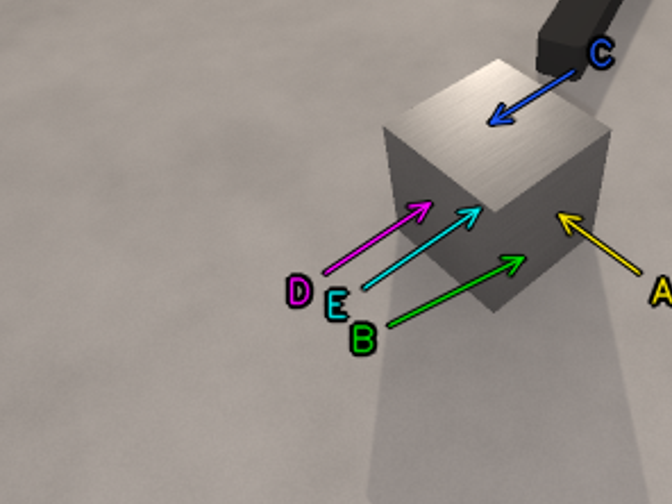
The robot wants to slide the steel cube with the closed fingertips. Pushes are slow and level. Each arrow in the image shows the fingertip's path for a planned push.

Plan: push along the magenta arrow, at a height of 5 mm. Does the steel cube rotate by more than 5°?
Yes
